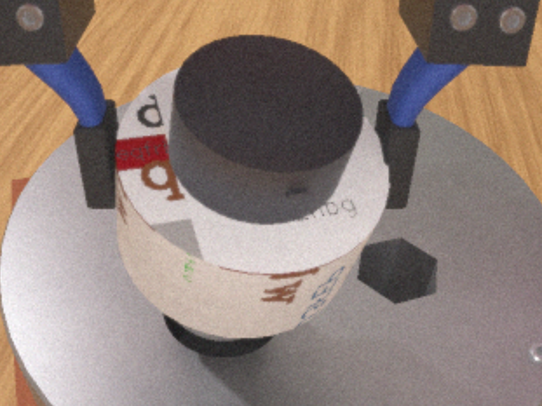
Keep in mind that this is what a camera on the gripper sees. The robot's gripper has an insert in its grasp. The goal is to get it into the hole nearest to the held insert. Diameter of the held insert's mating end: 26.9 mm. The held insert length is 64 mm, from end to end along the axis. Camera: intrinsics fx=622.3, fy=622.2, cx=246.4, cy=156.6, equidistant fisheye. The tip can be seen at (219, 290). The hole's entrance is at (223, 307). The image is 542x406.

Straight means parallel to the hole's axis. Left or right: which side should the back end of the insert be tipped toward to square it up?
Left

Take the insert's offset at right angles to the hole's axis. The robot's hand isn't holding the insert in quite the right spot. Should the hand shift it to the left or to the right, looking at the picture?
It should shift it to the right.

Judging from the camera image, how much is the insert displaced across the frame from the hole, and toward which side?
0.9 mm toward the left

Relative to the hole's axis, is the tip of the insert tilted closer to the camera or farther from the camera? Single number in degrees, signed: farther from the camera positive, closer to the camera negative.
11.5

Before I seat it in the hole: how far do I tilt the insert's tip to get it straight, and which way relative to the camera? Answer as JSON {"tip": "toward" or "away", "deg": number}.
{"tip": "toward", "deg": 11.5}

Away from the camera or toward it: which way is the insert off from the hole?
toward

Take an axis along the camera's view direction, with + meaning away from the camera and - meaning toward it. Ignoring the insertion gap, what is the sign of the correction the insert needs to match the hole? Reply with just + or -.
+
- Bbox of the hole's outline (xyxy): [162, 262, 283, 357]
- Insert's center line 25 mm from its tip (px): (234, 234)
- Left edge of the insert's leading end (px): (165, 286)
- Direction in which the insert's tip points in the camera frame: [-0.16, 0.64, 0.76]
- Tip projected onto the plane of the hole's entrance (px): (219, 314)
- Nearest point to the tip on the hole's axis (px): (223, 283)
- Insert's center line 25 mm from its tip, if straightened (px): (220, 214)
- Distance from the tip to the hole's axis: 2.6 mm
